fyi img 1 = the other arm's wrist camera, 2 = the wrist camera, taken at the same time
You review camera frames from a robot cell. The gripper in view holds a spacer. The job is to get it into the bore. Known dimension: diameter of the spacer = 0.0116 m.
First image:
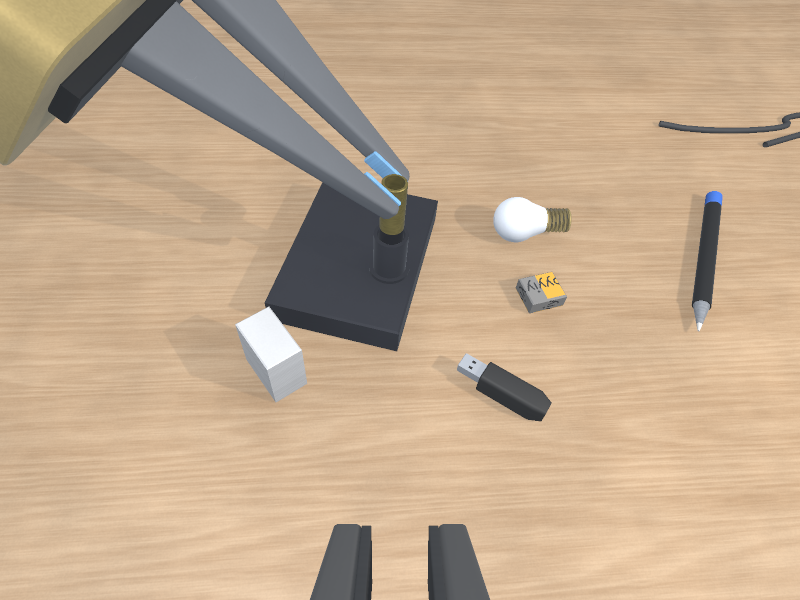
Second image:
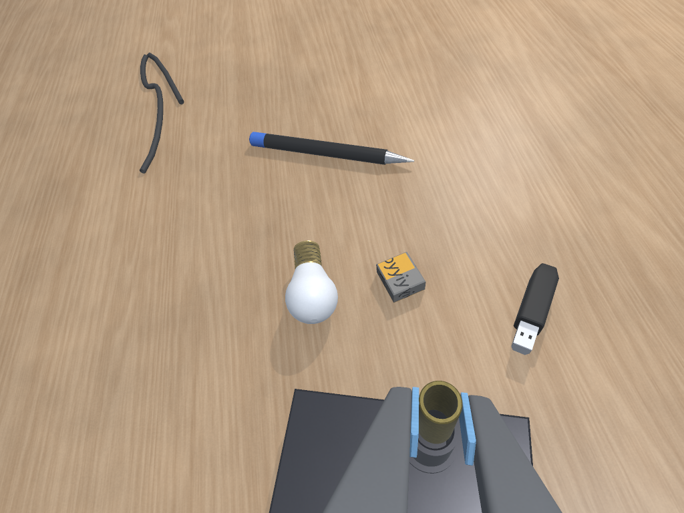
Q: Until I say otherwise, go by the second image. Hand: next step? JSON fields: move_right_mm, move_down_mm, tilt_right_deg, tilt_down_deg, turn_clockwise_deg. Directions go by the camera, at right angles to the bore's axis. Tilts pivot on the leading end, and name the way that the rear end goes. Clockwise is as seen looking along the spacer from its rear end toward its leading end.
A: {"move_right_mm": 0.0, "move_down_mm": -0.1, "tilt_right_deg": 1, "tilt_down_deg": 0, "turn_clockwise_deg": 0}
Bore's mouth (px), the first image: [391, 234]
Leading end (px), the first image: [391, 225]
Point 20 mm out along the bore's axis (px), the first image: [393, 203]
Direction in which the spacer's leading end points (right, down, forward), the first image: [-0.06, 0.59, 0.80]
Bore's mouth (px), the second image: [433, 428]
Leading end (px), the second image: [434, 424]
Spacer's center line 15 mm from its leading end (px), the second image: [437, 412]
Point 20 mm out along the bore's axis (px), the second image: [438, 413]
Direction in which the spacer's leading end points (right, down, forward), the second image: [0.12, 0.55, 0.82]
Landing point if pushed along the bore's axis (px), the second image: [433, 428]
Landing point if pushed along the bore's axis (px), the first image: [391, 234]

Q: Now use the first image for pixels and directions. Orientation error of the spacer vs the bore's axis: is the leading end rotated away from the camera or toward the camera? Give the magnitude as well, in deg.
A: 1° toward
